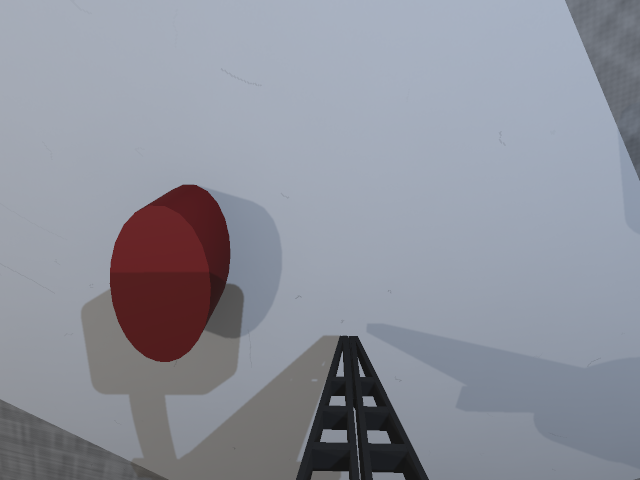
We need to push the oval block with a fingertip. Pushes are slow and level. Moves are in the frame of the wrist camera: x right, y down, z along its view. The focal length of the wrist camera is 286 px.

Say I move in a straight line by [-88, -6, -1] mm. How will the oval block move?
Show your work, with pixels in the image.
The push goes from [348, 340] to [161, 327].
In the image, it goes mostly left.
The center of mass is at [175, 277].
The push's line passes below the center of mass.
Pushing left, below the center of mass, turns it clockwise.
Answer: It slides, and turns clockwise by about 30° (seen from above).
